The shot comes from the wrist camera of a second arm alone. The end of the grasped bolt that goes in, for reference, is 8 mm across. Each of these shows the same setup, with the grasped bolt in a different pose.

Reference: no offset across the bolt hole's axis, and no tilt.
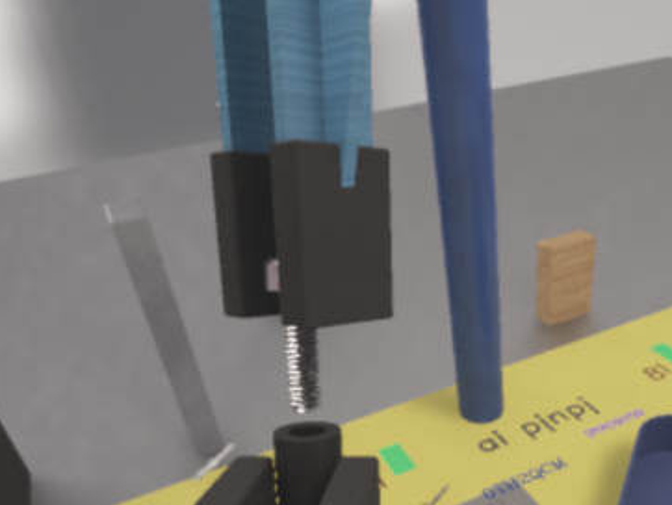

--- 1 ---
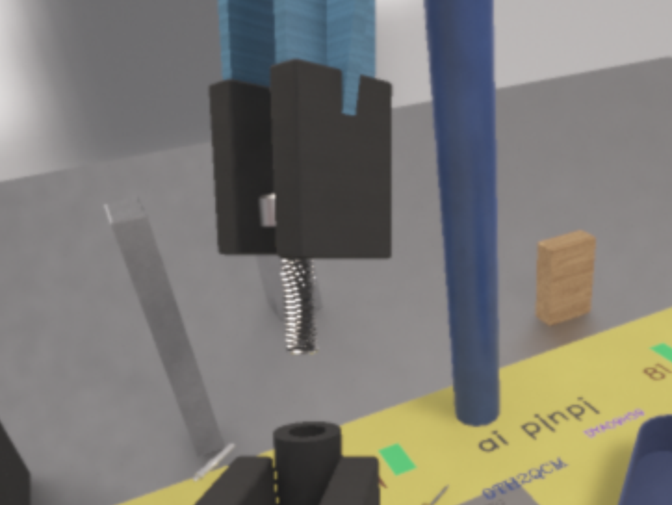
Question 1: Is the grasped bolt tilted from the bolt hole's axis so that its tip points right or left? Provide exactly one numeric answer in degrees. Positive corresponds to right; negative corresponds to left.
0

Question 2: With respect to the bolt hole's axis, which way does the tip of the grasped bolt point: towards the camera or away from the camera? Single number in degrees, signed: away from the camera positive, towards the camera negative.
0

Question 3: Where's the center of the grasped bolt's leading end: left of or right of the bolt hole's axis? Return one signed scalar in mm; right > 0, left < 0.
-0.1
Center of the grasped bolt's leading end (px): (302, 351)
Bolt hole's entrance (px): (307, 431)
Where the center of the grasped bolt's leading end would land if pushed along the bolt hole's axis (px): (307, 431)

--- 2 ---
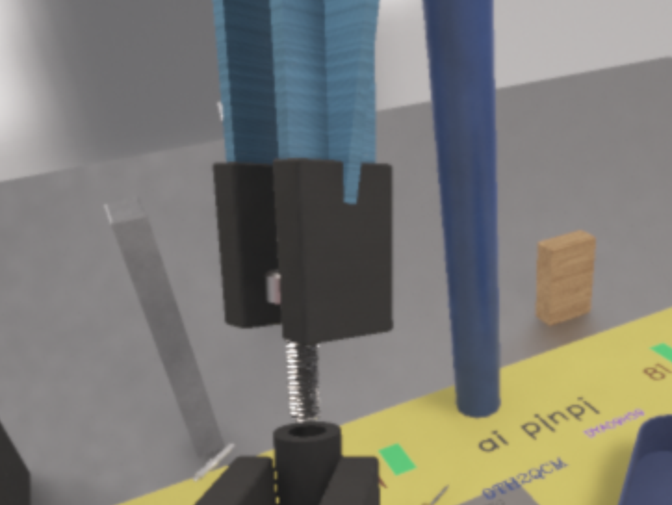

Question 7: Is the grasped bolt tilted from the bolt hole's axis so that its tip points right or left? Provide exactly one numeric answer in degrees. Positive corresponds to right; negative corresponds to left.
-1

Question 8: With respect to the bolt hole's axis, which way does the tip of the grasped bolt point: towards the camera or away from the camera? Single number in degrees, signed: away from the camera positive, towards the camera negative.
2

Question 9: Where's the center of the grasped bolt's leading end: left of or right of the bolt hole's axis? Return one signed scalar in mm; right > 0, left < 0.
-0.3
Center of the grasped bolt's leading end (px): (305, 417)
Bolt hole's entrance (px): (307, 431)
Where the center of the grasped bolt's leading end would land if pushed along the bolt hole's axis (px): (306, 429)
